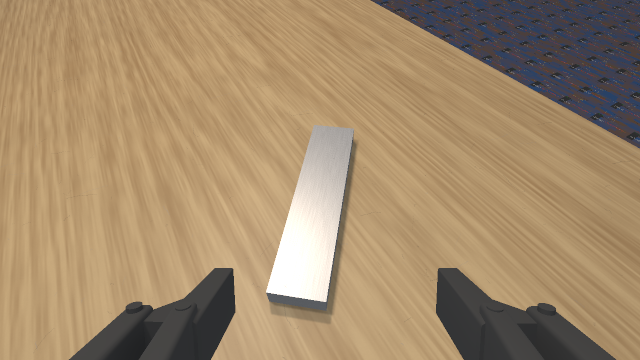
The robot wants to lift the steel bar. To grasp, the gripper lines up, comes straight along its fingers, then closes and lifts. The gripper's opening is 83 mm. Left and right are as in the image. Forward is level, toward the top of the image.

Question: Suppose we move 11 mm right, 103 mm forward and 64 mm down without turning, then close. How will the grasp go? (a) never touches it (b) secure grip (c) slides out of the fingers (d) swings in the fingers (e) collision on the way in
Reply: b
